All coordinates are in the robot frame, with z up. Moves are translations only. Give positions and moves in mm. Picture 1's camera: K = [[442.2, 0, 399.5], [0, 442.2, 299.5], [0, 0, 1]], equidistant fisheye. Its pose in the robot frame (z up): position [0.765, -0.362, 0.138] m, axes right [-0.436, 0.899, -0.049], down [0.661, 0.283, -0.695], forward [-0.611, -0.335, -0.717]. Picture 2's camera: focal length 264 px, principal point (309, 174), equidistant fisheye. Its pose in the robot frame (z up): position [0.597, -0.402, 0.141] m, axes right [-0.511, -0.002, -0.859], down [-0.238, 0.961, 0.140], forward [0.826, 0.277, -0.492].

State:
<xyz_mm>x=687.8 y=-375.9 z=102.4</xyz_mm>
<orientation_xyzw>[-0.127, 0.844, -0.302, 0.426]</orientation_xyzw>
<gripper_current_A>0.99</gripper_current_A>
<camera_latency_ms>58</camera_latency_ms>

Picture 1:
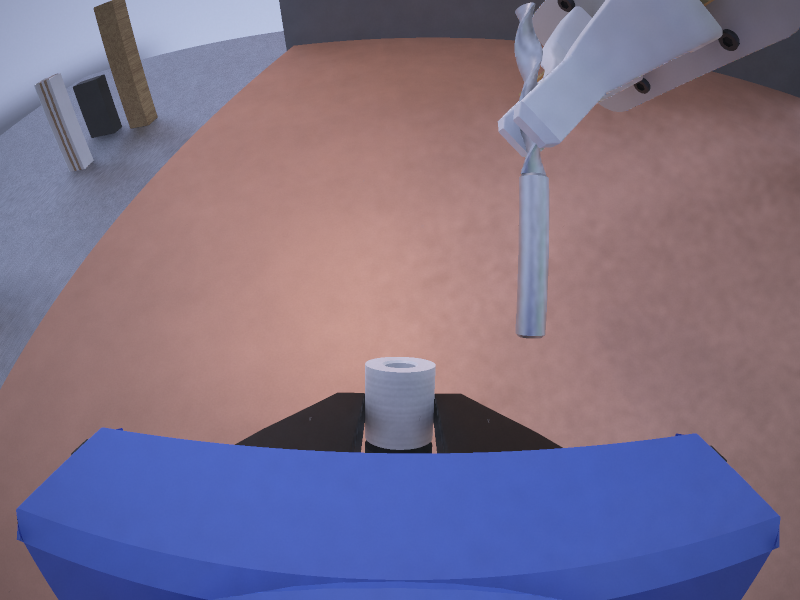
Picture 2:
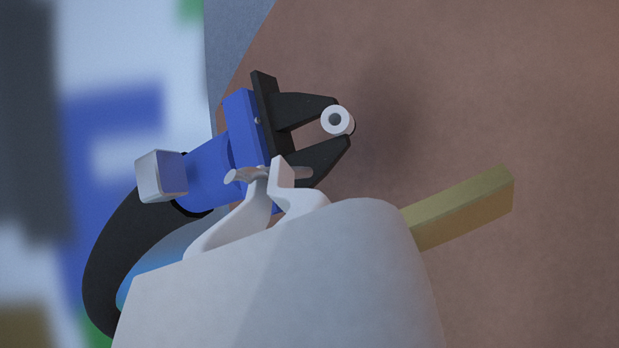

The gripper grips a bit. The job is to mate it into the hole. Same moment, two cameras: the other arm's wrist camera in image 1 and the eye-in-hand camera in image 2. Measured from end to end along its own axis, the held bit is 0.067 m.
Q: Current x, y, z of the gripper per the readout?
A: x=687.8 y=-375.9 z=102.4
